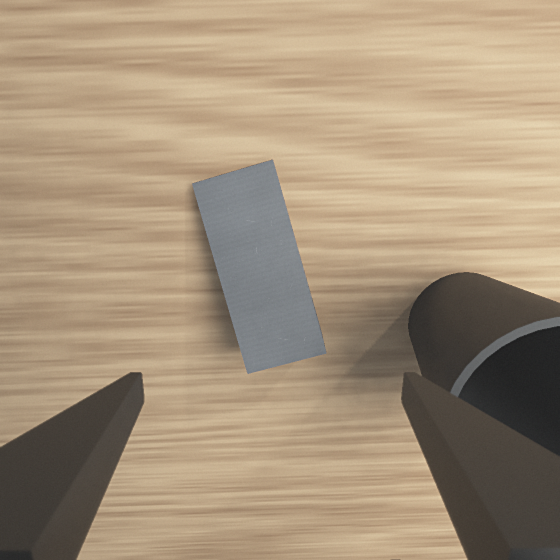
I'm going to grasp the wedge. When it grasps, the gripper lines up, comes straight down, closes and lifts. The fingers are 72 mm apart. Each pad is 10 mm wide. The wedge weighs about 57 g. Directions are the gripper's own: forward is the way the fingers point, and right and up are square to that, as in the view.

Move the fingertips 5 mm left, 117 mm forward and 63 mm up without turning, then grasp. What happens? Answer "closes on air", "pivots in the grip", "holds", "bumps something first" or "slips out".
closes on air

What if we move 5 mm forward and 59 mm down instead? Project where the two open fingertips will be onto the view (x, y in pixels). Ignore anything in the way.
(163, 532) and (381, 531)

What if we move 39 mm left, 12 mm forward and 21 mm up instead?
(12, 298) and (264, 299)

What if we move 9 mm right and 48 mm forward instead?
(202, 317) and (392, 317)
